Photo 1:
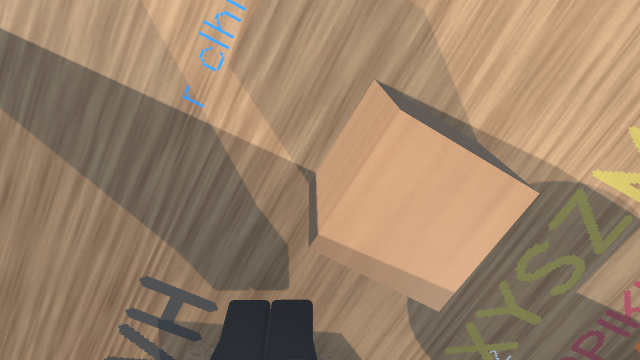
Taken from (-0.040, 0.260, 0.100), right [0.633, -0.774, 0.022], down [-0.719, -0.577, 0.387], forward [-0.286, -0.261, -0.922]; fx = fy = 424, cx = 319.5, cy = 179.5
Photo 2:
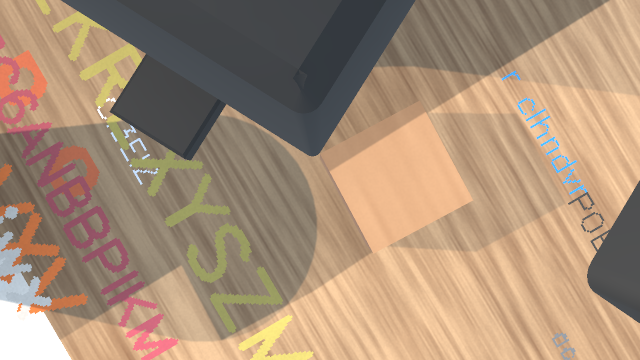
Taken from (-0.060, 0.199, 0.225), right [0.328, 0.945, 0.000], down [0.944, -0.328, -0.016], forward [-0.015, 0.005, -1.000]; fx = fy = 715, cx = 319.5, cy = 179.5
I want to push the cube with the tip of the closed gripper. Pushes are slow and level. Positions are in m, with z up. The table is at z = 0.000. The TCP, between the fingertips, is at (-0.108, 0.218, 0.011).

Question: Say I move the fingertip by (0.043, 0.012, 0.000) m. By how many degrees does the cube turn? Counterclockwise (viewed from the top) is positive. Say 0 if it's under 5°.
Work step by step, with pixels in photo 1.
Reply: The push goes from (271, 322) to (343, 180).
In photo 1, it goes mostly up.
The center of mass is at (404, 187). Projected to the push's height, it's at (400, 180).
The push's line passes left of the center of mass.
Pushing up, left of the center of mass, turns it clockwise.
Answer: -27
